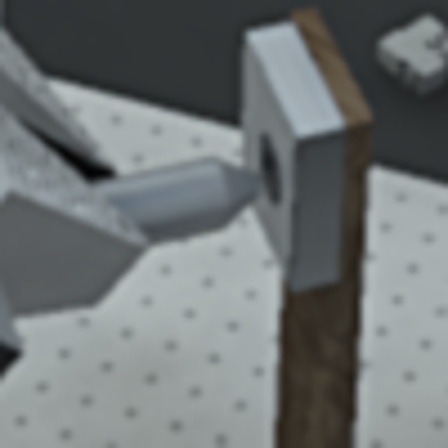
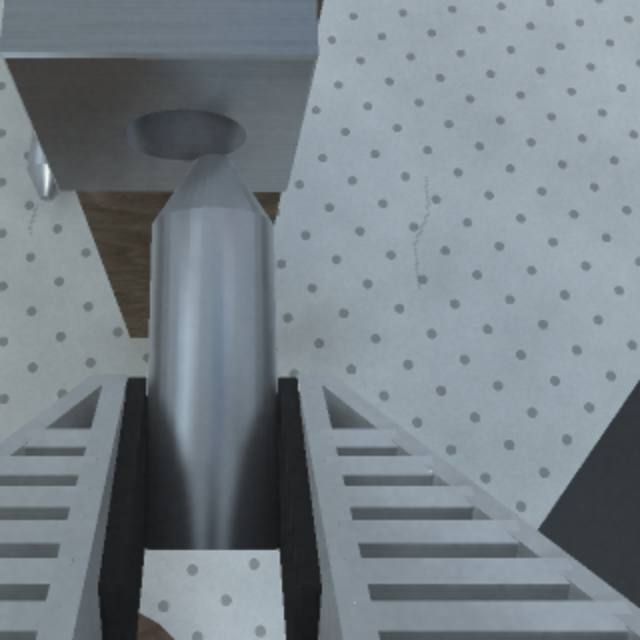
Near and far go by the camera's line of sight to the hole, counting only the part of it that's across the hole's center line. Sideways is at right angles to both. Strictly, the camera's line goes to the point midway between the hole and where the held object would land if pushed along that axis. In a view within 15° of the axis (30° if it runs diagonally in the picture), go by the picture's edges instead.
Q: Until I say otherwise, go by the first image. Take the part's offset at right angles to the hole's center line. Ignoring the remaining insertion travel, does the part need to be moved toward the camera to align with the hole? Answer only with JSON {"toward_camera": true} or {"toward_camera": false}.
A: {"toward_camera": false}
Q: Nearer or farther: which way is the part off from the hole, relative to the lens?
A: Nearer
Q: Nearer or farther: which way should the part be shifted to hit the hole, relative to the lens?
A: Farther
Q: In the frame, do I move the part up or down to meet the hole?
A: up
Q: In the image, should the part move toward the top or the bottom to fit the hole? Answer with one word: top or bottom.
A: top
